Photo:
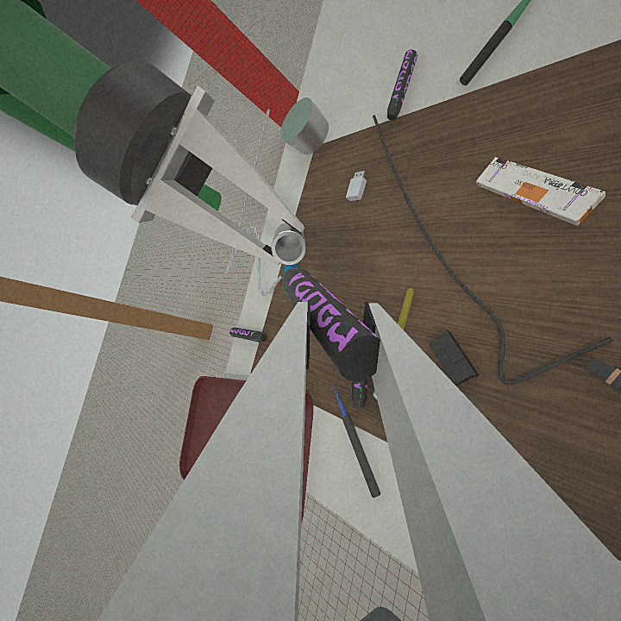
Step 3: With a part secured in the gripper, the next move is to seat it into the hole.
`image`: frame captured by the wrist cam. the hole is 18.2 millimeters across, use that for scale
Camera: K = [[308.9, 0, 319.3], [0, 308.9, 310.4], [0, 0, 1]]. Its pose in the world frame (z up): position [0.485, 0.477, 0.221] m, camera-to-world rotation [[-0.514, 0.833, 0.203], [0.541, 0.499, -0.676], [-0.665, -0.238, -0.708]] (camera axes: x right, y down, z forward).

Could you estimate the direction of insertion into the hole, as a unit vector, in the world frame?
[-0.11, -0.86, -0.50]
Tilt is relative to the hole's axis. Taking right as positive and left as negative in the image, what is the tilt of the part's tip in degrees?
-15°
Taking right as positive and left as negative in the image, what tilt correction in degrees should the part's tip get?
15°
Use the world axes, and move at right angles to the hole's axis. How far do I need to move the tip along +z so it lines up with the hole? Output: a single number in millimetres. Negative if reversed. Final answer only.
2.0
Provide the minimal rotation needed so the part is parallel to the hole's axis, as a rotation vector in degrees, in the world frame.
[13, 3, -7]
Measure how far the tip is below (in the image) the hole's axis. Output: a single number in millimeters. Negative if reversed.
0.0
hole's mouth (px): (288, 248)
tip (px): (292, 277)
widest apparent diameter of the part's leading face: 21 px
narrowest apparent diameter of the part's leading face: 19 px
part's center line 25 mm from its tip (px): (307, 295)
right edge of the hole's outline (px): (302, 248)
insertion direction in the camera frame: [-0.08, -0.41, 0.91]
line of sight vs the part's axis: 23°
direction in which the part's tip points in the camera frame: [-0.33, -0.39, 0.86]
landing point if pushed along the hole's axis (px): (293, 248)
